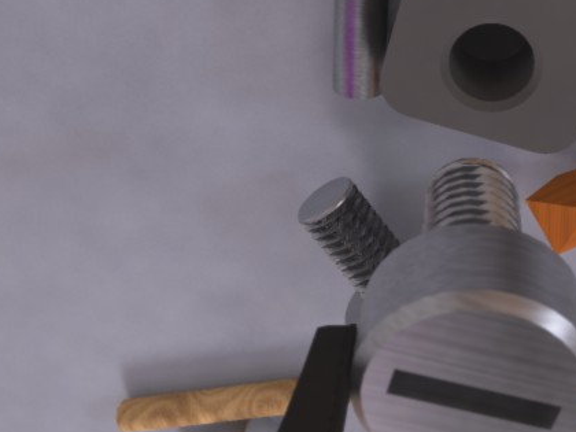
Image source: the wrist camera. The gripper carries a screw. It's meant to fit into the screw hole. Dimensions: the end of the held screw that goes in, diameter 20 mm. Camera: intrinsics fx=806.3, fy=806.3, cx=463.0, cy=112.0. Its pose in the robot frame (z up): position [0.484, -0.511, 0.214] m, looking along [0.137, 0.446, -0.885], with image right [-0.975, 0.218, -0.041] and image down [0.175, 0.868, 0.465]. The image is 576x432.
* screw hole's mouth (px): (491, 66)
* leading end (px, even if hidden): (472, 196)
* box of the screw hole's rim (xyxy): [448, 26, 534, 105]
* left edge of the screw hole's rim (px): (448, 64)
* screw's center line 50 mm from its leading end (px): (474, 364)
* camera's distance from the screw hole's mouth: 19.9 cm
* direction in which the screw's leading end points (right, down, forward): [0.00, -0.44, 0.90]
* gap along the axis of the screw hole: 37.2 mm
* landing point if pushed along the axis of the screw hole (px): (476, 114)
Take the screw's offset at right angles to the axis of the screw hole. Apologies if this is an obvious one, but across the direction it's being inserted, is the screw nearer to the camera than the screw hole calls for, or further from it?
further
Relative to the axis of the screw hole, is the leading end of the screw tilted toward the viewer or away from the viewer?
away
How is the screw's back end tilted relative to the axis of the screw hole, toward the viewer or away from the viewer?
toward
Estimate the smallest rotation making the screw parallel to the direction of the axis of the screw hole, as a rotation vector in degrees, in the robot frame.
[-1, 3, 0]
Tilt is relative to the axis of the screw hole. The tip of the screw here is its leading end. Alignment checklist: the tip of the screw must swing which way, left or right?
right
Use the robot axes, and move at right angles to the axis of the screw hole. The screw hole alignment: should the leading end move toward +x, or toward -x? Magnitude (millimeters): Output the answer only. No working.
-x, 6.4 mm
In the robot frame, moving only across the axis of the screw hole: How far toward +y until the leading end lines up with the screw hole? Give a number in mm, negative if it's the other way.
-12.3
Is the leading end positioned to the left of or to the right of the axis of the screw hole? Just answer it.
left
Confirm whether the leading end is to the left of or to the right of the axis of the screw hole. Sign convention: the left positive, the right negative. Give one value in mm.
+3.2
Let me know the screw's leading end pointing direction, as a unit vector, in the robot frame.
[0.04, 0.02, -1.00]
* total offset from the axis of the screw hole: 13.9 mm
